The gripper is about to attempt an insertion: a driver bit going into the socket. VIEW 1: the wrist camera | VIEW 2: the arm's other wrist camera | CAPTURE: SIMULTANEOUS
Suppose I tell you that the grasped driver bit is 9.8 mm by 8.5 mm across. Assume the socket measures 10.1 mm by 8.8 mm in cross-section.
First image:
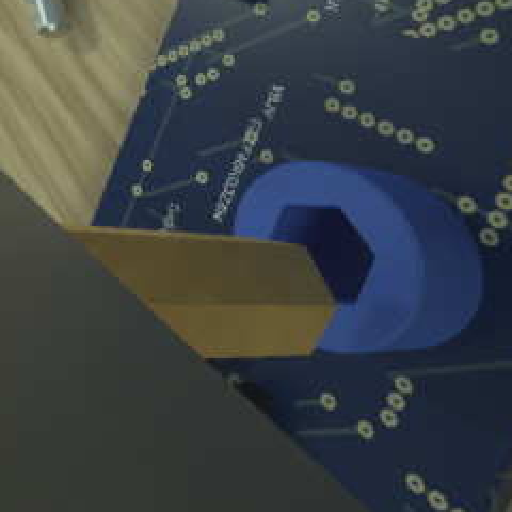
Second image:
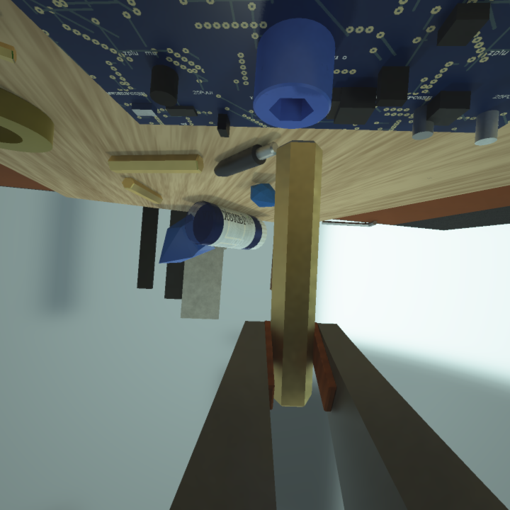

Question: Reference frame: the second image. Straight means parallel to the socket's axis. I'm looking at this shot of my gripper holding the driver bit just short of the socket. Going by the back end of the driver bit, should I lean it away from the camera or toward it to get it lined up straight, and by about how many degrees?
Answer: Toward the camera, 4°
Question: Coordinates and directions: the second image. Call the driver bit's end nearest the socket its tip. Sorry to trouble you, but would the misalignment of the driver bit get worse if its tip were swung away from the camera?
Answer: No
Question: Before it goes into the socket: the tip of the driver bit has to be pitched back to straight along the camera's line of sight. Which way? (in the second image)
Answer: Away from the lens
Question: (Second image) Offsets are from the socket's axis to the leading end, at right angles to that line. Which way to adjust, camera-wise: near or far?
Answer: Far.
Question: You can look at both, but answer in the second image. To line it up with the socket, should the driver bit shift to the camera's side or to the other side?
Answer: the other side
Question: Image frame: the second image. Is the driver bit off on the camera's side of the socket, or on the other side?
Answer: the camera's side
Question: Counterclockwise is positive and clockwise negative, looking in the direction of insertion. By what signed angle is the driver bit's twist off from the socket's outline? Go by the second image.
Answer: -5°
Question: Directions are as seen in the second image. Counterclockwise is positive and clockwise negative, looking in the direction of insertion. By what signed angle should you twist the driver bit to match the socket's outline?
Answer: +5°
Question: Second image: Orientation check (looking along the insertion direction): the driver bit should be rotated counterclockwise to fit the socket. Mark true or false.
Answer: True
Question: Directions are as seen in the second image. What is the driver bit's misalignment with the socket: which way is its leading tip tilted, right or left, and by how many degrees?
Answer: Left, 2 degrees
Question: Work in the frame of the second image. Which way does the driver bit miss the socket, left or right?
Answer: right
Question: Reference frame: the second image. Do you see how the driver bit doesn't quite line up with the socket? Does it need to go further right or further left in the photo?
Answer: It needs to go further left.
